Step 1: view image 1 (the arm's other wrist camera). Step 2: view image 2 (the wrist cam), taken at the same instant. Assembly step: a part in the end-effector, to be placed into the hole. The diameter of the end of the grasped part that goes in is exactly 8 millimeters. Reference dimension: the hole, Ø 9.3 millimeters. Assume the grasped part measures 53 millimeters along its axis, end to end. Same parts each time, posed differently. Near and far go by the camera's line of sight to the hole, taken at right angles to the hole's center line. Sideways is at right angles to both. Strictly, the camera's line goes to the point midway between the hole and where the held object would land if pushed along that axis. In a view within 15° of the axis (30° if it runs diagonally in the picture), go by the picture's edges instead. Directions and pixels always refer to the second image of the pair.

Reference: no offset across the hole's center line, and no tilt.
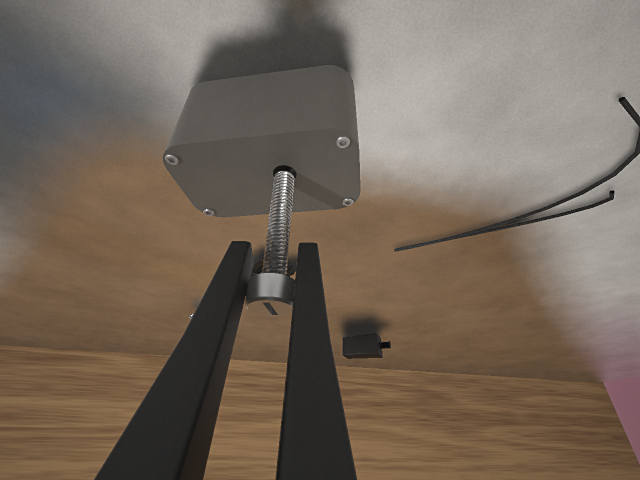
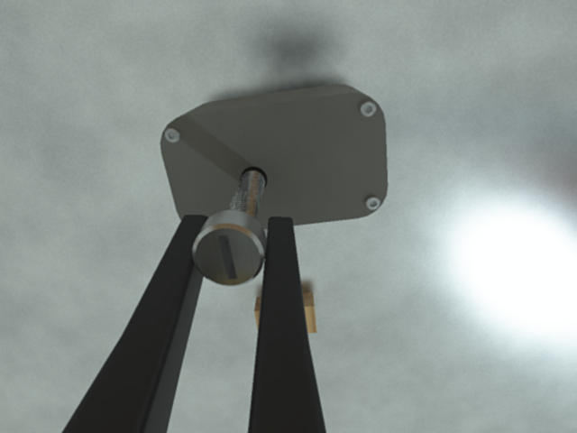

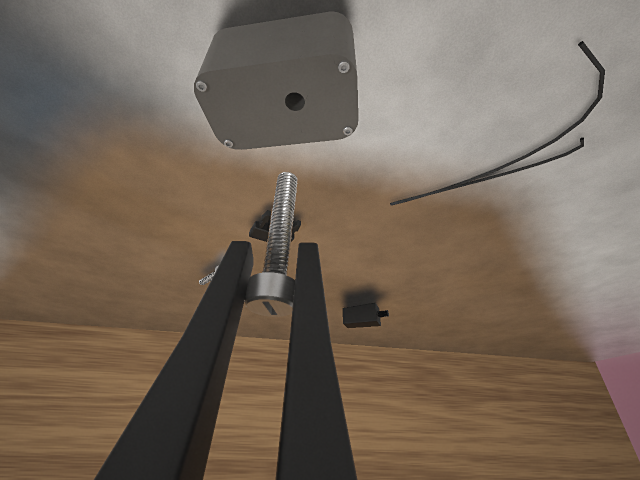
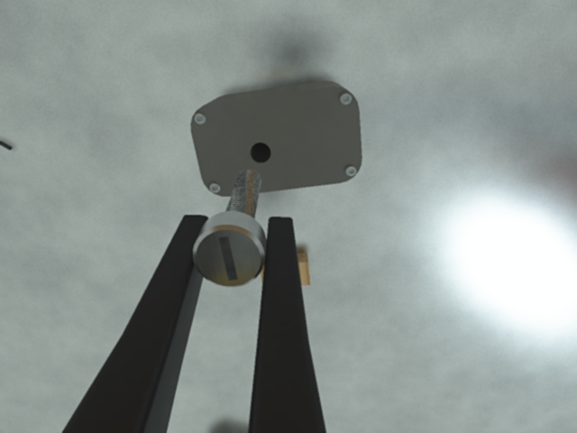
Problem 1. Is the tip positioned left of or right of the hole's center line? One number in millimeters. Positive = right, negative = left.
0
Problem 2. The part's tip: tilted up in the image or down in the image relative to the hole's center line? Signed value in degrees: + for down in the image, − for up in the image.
-1
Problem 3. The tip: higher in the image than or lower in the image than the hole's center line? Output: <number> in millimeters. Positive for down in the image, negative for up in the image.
-2
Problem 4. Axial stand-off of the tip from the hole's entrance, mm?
47 mm

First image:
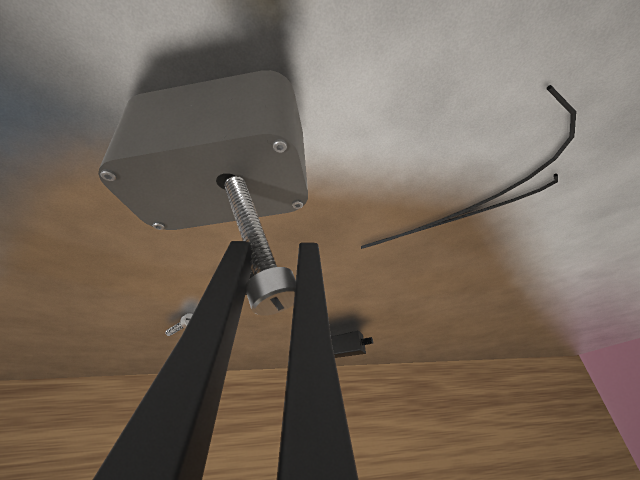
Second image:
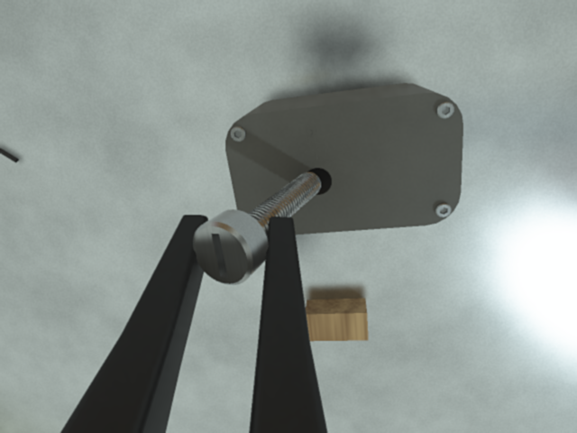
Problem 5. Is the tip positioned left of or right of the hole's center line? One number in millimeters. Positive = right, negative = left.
-2
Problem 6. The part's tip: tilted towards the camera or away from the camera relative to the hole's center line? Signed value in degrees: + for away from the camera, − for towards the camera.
-3
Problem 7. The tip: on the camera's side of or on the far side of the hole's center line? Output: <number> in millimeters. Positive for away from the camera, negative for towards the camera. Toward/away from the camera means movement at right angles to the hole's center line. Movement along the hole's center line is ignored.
1
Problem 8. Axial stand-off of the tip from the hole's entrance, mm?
1 mm

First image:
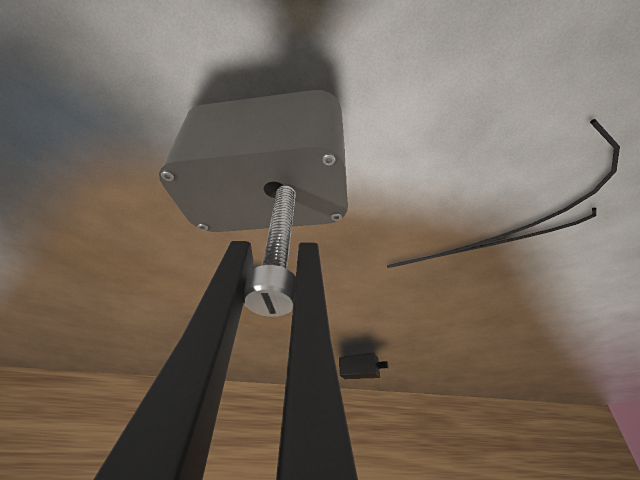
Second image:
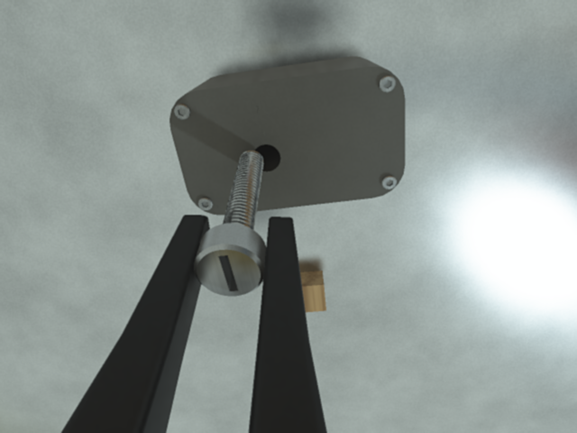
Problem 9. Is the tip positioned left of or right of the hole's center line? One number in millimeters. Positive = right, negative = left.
-4
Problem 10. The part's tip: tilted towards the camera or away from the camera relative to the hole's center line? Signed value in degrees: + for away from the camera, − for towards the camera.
-8
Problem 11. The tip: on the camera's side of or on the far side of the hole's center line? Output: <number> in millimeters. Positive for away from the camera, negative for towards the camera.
2
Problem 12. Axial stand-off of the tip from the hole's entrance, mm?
2 mm

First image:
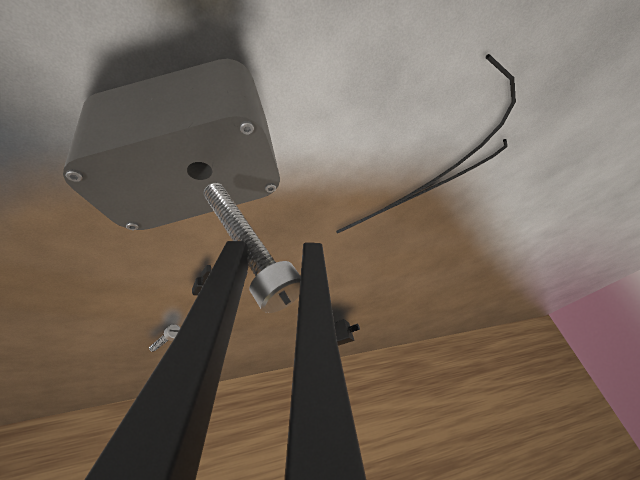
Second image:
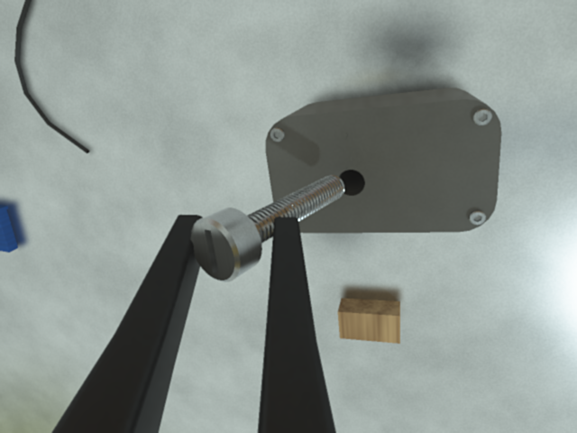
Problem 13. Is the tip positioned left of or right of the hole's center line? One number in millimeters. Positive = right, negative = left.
-5
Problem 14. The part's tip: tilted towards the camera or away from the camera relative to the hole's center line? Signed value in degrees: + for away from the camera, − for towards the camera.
-8
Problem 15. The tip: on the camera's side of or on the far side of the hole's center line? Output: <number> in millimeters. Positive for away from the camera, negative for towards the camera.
0
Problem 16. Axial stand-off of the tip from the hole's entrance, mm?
10 mm

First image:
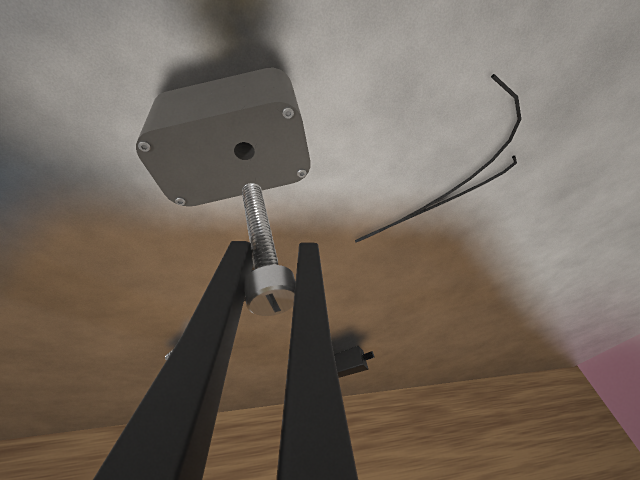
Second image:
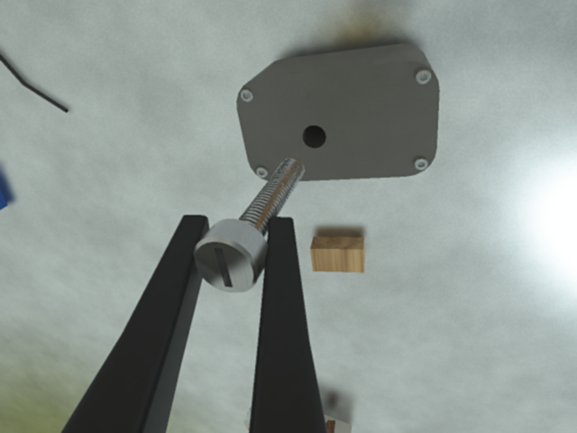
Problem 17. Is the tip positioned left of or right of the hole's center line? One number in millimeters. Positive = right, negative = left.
-2
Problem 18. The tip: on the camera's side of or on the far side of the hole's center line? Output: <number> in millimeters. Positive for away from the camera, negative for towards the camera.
1
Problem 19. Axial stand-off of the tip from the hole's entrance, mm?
29 mm
